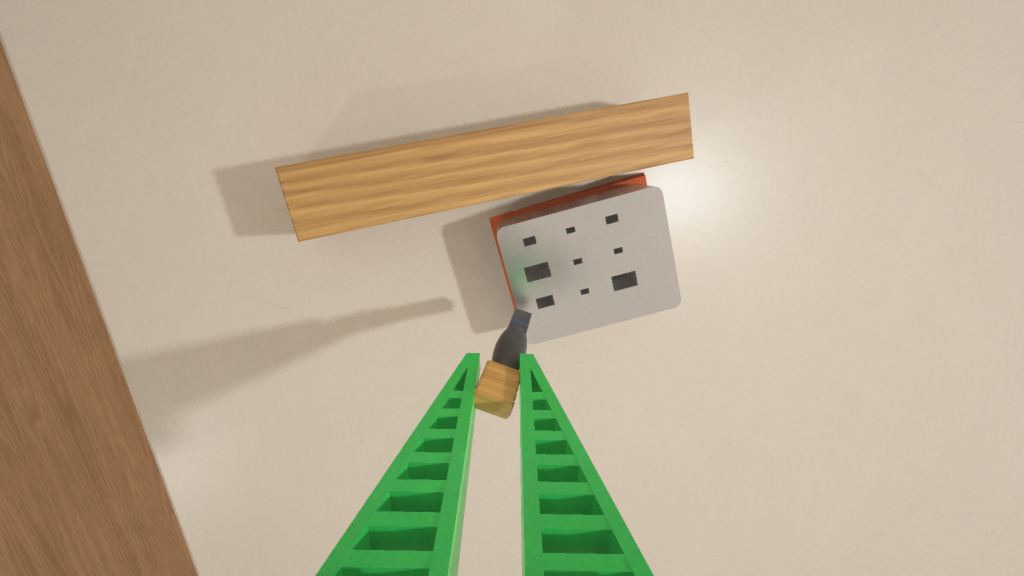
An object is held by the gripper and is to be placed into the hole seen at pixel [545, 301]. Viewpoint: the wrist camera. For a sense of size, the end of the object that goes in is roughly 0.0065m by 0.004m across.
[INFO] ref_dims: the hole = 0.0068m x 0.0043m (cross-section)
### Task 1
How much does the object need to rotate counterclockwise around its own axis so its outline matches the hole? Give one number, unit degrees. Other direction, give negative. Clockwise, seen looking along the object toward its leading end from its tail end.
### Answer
+33

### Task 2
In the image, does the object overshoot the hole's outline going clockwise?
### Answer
Yes.

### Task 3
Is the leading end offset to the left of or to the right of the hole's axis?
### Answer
Left

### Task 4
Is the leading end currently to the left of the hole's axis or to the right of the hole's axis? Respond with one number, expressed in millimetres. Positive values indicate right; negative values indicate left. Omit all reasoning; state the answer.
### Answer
-9.8

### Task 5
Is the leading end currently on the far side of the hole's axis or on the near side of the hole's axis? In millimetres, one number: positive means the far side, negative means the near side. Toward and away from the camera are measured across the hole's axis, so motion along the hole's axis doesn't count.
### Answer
+0.3

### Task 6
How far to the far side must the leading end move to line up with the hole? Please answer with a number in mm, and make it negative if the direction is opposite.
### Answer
-0.3

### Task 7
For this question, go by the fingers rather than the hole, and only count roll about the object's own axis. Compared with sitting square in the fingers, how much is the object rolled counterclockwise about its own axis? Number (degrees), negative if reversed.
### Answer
-16
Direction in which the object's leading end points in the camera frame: [0.15, -0.31, 0.94]

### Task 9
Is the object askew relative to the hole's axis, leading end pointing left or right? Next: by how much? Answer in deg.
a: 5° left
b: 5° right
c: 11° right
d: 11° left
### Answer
c

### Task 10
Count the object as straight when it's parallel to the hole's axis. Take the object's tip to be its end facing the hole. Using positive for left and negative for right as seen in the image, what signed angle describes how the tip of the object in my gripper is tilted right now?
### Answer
-11°
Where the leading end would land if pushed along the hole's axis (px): (521, 308)
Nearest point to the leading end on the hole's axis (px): (547, 308)

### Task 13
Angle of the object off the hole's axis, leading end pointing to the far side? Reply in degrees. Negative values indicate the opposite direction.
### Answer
-1
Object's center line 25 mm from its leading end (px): (512, 343)
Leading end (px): (522, 315)
